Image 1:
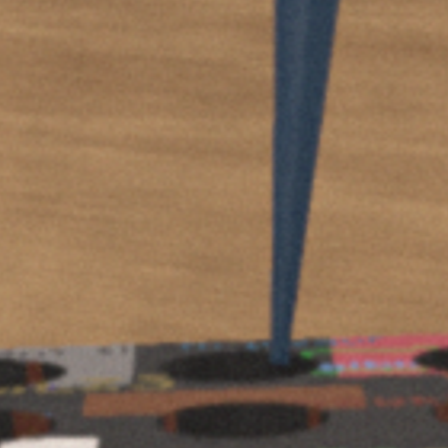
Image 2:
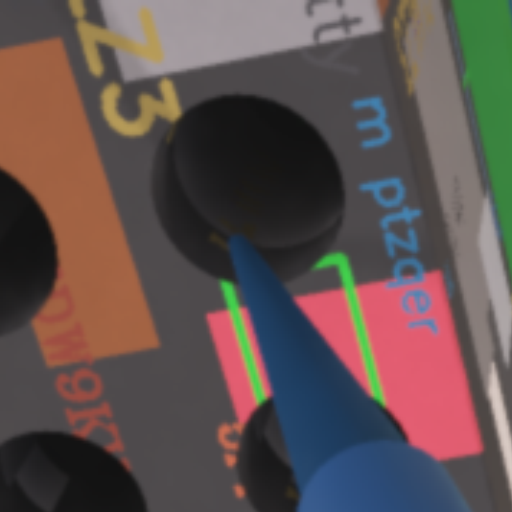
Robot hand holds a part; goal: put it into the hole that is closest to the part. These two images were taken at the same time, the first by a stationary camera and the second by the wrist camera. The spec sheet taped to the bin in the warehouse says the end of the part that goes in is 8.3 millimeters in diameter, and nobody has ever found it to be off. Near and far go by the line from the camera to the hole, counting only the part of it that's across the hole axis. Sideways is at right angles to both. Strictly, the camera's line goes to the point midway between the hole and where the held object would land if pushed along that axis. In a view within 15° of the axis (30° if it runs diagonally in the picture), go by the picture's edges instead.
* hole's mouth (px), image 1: (238,366)
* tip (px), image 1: (278,364)
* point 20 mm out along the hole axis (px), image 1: (237,153)
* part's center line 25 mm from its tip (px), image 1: (299,98)
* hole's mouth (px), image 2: (248,193)
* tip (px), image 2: (238,244)
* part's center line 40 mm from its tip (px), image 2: (341,444)
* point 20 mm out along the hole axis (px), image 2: (207,275)
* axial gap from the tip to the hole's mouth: 0.4 mm
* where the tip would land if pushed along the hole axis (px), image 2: (239,242)
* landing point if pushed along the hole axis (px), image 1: (278,368)

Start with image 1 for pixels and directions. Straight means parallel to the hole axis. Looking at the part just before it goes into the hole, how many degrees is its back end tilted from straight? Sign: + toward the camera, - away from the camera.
-18°

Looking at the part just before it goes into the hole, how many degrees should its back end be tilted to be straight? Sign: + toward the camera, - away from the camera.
+18°

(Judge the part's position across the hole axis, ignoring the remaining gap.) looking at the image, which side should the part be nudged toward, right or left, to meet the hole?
left

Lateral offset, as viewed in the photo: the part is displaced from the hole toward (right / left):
Right

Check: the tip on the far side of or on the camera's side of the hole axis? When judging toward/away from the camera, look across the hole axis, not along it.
camera's side

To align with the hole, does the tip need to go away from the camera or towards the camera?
away

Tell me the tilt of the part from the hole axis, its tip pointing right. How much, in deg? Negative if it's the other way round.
-5

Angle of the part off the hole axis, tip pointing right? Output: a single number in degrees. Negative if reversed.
-5
